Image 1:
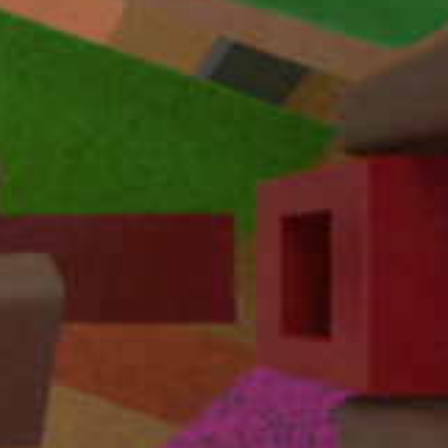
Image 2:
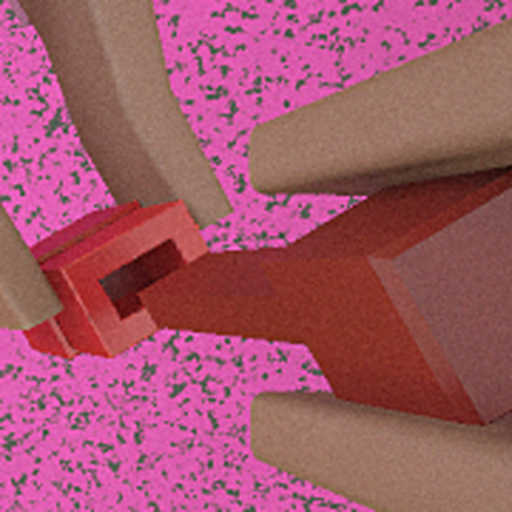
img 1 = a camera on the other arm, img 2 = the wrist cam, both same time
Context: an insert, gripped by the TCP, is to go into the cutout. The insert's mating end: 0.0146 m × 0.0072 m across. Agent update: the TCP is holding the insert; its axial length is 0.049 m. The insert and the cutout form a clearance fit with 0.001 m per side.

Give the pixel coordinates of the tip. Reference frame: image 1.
(219, 269)
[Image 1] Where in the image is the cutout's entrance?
(302, 275)
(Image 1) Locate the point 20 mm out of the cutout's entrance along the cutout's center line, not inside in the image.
(149, 275)
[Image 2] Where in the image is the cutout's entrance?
(147, 279)
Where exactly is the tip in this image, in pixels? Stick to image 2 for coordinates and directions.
(181, 290)
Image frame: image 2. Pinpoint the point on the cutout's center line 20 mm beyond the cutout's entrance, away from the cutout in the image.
(222, 278)
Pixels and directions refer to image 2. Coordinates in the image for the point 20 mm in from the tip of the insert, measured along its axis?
(272, 291)
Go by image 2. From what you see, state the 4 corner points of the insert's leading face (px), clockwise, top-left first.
(137, 293), (206, 252), (226, 286), (157, 328)
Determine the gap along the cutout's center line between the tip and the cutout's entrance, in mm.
9.7
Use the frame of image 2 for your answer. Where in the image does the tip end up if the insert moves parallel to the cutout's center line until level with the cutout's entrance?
(148, 289)
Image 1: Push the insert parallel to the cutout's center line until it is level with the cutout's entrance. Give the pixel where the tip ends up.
(292, 269)
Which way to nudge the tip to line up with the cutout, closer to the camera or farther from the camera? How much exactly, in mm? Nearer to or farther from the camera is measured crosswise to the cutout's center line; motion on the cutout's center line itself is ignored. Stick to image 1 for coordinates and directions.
1.9 mm closer
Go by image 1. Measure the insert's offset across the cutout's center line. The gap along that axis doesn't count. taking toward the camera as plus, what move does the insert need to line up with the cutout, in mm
+1.9 mm
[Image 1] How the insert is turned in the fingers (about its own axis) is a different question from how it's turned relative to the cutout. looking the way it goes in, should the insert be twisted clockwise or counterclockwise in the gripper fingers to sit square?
clockwise
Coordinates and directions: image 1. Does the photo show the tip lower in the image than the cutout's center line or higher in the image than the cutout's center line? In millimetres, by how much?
0.8 mm higher
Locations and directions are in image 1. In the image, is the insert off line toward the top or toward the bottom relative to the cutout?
Toward the top
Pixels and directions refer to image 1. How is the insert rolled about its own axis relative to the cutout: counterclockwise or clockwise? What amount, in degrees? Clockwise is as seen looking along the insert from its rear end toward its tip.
1 degree counterclockwise
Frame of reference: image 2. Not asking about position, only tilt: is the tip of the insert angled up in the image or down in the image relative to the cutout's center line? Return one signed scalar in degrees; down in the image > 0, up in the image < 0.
0
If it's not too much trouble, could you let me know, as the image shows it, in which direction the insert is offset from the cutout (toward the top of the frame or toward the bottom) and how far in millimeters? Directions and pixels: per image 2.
Toward the bottom of the frame, 2.1 mm
